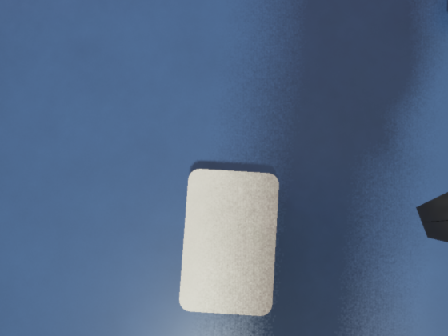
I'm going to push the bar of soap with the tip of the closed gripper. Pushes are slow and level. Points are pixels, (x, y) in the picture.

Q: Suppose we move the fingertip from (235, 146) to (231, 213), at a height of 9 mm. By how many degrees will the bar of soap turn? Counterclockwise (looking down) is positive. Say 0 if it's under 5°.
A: 0
